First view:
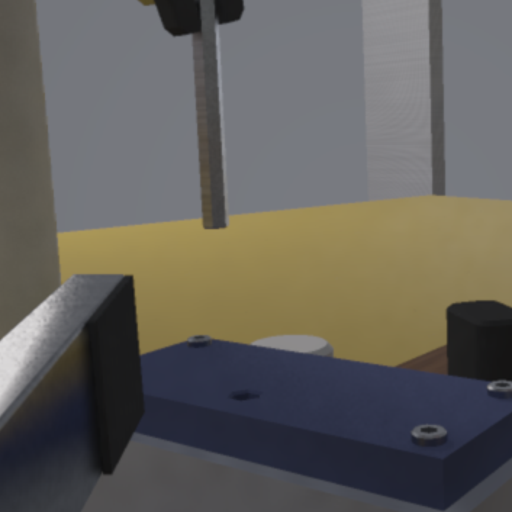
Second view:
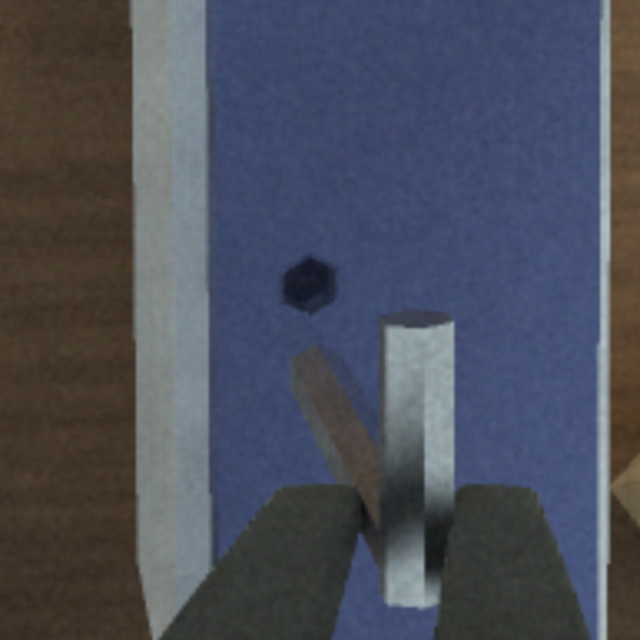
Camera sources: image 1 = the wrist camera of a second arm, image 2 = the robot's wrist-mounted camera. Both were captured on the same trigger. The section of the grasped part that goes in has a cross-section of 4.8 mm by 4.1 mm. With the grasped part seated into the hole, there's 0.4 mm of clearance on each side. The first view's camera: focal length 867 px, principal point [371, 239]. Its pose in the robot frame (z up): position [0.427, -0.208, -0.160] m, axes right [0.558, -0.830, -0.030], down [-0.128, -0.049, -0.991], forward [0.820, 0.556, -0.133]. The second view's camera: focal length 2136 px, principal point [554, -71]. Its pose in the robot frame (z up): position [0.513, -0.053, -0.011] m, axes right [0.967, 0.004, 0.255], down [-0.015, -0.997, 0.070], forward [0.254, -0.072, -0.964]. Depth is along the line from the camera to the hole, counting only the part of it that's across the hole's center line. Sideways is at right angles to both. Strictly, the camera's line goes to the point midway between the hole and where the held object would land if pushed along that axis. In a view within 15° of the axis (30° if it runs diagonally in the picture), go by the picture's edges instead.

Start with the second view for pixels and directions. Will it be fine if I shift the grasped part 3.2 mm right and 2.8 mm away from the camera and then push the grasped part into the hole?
Yes. It's already straight, so go ahead.
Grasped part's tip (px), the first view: [216, 227]
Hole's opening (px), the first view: [245, 394]
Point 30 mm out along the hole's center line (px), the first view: [236, 233]
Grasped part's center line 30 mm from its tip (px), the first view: [206, 53]
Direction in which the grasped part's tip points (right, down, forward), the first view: [0.03, 0.99, 0.13]
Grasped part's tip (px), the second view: [315, 370]
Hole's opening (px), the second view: [311, 288]
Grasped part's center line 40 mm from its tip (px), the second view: [411, 545]
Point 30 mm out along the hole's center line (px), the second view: [364, 374]
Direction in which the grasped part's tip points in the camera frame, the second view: [-0.25, -0.07, 0.96]
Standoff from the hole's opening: 31.4 mm
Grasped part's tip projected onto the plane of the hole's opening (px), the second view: [266, 280]
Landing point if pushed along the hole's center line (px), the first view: [225, 400]
